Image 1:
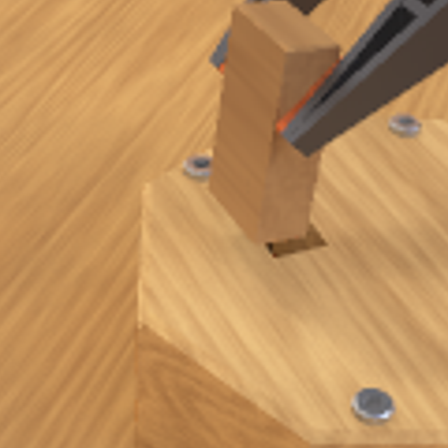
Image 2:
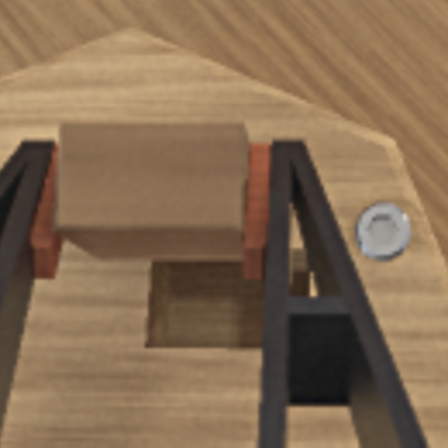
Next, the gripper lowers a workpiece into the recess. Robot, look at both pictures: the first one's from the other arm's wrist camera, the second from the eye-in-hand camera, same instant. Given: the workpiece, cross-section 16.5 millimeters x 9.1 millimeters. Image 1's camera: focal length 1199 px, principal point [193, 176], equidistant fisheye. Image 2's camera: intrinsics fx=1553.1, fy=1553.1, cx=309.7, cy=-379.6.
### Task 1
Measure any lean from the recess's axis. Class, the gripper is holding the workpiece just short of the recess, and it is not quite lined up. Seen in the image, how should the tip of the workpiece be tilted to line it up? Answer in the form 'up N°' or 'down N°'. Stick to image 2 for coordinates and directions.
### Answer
down 5°
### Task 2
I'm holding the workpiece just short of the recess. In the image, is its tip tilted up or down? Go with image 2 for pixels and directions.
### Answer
Up
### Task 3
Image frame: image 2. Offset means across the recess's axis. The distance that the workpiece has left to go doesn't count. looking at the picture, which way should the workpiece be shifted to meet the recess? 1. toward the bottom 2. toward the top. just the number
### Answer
1
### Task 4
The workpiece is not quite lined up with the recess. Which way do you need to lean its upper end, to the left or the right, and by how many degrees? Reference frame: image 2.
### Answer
To the left, 4°
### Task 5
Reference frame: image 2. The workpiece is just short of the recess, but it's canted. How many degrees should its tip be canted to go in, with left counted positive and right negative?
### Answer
-4°
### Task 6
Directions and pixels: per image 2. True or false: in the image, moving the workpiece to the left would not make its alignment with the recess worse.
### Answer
False
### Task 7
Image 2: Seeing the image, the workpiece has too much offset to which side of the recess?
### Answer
The left
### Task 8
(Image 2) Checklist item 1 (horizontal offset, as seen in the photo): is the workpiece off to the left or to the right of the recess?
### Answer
Left
